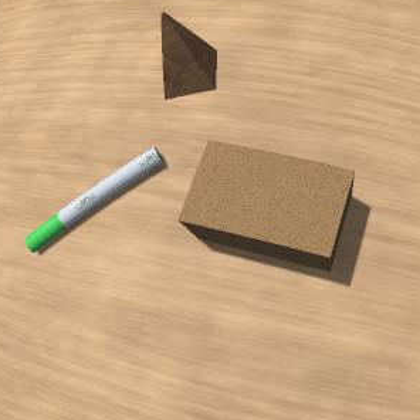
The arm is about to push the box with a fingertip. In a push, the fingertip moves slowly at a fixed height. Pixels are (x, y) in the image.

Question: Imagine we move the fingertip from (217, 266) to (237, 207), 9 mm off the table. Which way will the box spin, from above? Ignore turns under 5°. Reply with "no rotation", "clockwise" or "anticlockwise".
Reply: clockwise
